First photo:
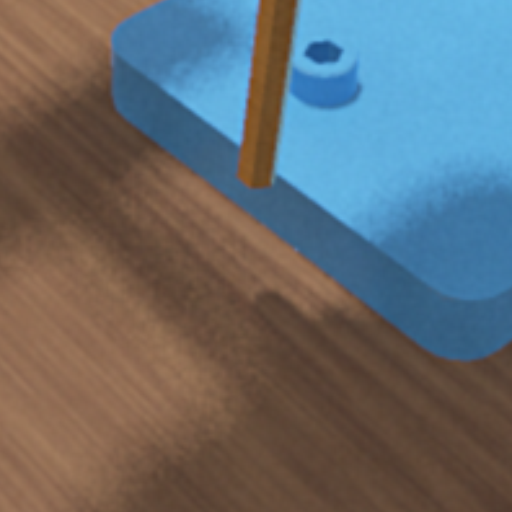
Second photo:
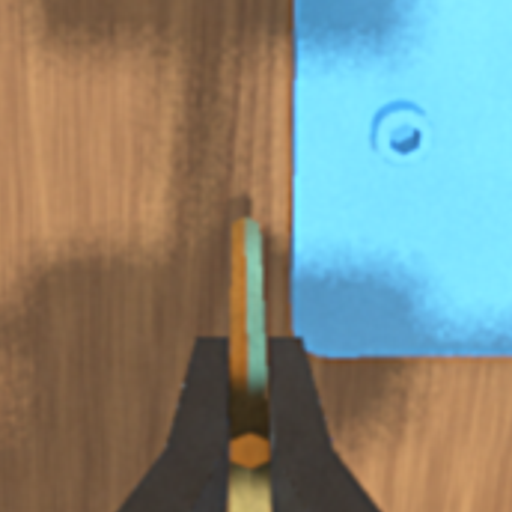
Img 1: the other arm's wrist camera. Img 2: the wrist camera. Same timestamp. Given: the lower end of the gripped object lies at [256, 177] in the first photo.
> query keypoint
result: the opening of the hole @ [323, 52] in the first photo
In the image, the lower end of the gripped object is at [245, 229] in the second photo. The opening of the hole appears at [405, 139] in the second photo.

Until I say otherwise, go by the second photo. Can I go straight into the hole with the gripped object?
No. Tilt the gripped object's rear end 6 degrees nearer to the camera, pivoting on its tip. Shift the gripped object 32 mm to the right and 10 mm nearer to the camera. Then guide it straight in.
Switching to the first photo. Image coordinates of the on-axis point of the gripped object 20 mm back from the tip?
[270, 70]
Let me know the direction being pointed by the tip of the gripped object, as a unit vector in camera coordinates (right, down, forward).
[-0.07, 0.68, 0.73]
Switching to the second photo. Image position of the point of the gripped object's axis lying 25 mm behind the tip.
[247, 312]
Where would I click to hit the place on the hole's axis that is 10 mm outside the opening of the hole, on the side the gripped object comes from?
[414, 159]
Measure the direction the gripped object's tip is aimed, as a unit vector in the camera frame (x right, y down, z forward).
[-0.01, -0.38, 0.92]
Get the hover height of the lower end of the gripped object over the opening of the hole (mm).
3 mm
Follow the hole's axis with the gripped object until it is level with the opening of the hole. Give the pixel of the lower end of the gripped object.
[245, 222]
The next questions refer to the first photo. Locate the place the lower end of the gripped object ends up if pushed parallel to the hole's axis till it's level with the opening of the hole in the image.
[256, 191]
